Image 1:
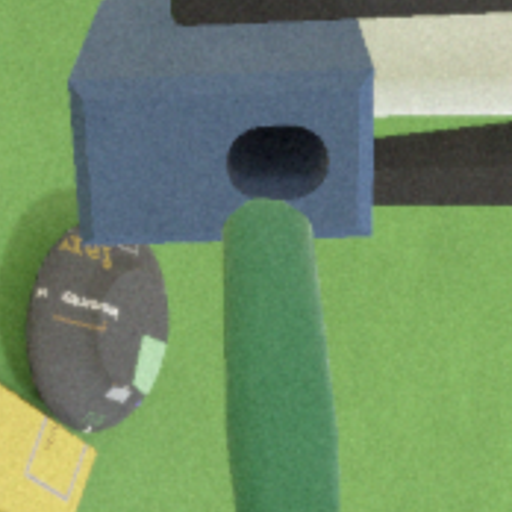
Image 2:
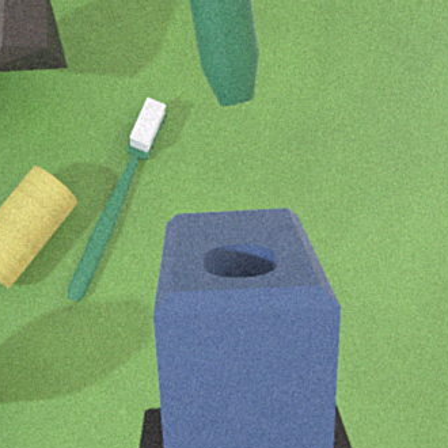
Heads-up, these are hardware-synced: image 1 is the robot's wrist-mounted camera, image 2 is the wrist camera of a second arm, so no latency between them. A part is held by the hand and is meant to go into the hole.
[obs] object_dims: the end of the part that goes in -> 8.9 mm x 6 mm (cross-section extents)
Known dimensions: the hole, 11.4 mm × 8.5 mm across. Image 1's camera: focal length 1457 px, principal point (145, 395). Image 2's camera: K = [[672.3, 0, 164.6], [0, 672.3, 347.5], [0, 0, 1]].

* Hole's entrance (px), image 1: (277, 163)
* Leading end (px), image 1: (265, 215)
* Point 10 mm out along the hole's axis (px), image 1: (279, 191)
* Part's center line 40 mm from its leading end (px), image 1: (283, 457)
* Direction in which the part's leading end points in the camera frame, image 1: [0.03, -0.57, 0.82]
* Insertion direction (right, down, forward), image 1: [0.06, -0.44, 0.89]
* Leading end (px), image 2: (237, 100)
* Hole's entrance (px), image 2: (239, 260)
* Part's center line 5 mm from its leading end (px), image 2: (229, 50)
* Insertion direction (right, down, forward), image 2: [0.07, 0.89, 0.45]
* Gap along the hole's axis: 17.4 mm
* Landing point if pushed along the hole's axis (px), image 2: (239, 255)
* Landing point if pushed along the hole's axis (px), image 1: (263, 163)
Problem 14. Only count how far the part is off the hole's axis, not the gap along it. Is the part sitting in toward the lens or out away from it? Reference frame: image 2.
out
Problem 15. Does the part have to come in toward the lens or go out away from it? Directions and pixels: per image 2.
in
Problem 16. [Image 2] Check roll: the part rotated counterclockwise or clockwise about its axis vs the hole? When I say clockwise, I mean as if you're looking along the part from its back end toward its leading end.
Clockwise
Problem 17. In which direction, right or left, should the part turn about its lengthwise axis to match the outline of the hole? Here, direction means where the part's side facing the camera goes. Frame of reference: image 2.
Right
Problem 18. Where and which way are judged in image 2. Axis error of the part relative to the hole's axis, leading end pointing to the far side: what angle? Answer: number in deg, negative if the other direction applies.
1.2
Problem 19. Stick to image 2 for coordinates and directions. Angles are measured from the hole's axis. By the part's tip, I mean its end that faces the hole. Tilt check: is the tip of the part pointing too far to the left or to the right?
right
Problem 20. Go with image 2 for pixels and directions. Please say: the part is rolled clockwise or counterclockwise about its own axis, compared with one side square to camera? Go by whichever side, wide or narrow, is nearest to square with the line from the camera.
Clockwise
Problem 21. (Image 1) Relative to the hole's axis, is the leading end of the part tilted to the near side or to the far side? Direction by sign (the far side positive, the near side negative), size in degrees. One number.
-8.4
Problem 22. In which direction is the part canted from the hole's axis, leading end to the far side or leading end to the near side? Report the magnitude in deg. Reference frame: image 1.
Near side, 8.4°
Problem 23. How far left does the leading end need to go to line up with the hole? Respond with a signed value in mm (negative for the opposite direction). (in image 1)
-1.6
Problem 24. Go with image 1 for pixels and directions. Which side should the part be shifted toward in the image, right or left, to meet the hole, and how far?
Right, 1.6 mm
